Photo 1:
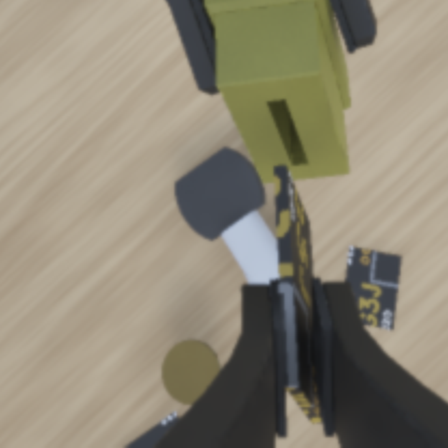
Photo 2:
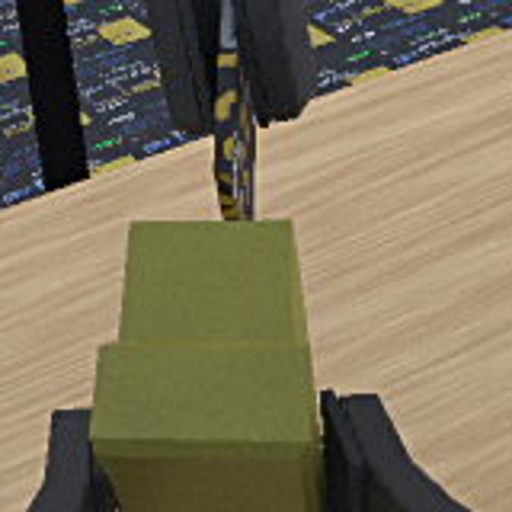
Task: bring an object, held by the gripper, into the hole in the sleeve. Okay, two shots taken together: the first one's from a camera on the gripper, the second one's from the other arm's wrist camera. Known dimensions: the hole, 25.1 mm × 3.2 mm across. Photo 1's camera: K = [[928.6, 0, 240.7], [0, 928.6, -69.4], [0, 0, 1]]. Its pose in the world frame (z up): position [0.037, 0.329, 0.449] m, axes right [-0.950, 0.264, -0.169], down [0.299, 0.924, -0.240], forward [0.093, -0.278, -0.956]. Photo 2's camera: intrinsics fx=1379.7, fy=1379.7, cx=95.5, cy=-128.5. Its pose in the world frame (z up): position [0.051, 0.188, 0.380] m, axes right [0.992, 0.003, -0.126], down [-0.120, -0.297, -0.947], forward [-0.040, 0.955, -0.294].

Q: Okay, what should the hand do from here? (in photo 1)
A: It's lined up and straight, so guide it straight in.
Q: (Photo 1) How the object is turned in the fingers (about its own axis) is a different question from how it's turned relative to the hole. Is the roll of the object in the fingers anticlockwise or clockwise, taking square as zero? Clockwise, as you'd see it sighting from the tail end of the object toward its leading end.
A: anticlockwise
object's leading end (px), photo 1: (292, 194)
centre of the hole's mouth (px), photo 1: (288, 134)
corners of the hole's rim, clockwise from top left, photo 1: (266, 101), (285, 99), (309, 164), (292, 166)
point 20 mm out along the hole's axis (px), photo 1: (295, 249)
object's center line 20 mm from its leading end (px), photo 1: (300, 320)
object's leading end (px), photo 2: (233, 234)
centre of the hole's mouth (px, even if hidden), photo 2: (230, 317)
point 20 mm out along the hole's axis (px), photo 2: (235, 167)
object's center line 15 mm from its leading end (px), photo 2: (237, 130)
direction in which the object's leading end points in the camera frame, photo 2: [-0.10, 0.67, -0.73]
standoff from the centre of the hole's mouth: 10.8 mm
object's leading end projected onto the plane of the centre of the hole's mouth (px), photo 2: (230, 318)
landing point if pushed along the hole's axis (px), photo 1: (289, 135)
